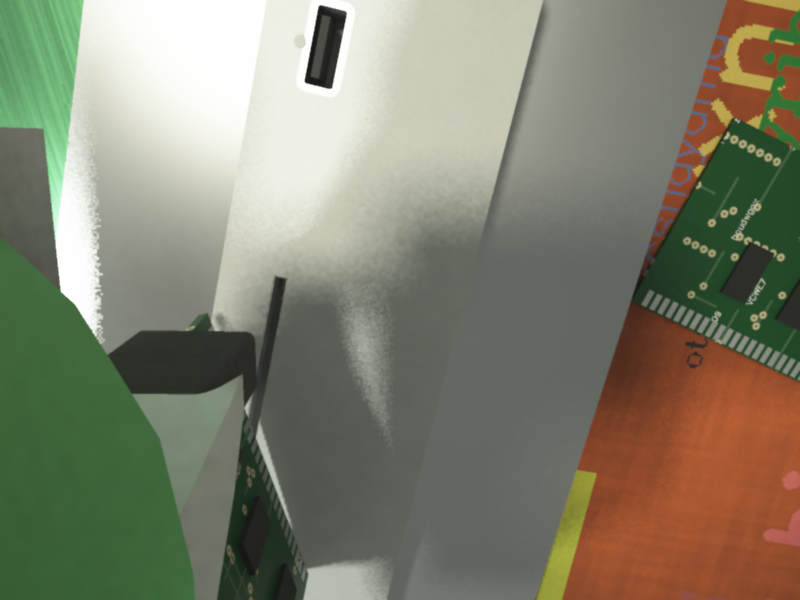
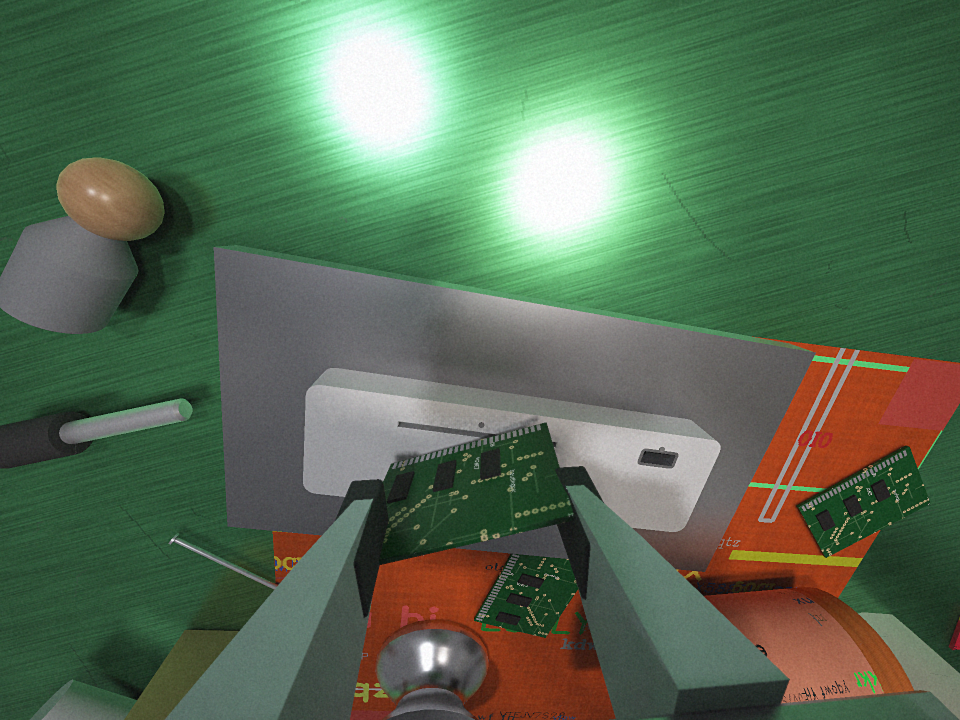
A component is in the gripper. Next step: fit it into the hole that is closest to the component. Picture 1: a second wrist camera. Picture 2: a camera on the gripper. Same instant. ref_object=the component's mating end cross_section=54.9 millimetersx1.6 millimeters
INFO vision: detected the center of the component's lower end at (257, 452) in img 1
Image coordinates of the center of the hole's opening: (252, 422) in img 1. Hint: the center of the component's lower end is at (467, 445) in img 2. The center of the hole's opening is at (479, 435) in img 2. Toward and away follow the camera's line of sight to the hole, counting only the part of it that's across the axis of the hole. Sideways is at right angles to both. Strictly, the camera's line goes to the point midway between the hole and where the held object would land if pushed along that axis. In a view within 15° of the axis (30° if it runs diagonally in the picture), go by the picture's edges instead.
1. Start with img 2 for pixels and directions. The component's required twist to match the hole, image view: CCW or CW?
CW
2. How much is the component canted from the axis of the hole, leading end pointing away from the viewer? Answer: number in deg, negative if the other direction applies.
+1
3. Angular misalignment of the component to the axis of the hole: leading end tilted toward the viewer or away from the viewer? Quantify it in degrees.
1° away
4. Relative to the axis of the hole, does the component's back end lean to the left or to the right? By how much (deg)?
5° left
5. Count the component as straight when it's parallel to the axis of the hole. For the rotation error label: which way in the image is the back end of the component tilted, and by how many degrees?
Left, 5°
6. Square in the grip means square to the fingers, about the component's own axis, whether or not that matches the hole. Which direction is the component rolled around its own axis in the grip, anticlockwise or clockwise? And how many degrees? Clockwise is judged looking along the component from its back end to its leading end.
16° anticlockwise
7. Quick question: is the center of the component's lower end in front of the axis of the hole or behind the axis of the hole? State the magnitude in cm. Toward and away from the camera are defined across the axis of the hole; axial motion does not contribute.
0.13 cm behind
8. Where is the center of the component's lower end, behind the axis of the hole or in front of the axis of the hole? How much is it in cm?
0.13 cm behind
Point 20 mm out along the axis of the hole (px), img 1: (226, 476)
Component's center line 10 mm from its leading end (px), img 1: (244, 485)
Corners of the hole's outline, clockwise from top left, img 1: (274, 278), (286, 281), (233, 552), (222, 550)
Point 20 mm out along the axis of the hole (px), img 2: (482, 471)
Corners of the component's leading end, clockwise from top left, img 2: (393, 462), (544, 422), (545, 426), (394, 466)
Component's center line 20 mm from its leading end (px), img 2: (462, 483)
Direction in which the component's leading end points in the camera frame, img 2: [0.03, -0.32, 0.95]
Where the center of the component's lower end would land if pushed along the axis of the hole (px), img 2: (467, 439)
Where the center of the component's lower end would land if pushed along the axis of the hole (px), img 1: (261, 443)
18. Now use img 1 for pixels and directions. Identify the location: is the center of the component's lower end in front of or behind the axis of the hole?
Behind
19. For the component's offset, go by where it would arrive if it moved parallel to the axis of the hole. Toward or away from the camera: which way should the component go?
Toward the camera
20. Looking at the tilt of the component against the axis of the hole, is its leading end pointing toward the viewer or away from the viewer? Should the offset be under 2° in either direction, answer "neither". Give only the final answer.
Toward
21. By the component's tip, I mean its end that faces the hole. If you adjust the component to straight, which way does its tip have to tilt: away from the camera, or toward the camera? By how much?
Away from the camera, 5 degrees
